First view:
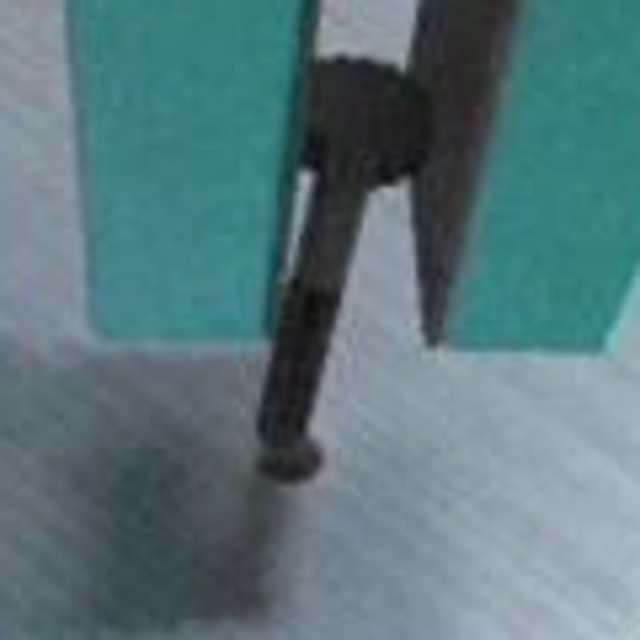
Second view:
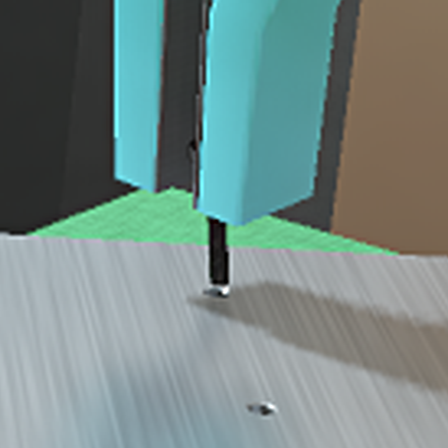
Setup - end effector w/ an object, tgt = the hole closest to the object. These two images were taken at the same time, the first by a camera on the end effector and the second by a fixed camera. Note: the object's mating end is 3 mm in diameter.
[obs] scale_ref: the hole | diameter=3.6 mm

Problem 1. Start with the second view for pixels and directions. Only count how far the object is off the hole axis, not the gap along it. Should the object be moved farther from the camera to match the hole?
Yes
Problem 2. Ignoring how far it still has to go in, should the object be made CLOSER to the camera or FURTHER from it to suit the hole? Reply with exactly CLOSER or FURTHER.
FURTHER
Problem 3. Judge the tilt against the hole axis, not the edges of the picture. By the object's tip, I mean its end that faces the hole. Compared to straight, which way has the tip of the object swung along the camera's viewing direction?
Away from the camera
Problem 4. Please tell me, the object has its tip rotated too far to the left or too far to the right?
Too far to the right.
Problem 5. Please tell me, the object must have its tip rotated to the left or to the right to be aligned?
To the left.
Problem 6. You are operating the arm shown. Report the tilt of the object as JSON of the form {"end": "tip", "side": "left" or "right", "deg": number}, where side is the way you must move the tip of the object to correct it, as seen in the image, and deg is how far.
{"end": "tip", "side": "left", "deg": 8.8}
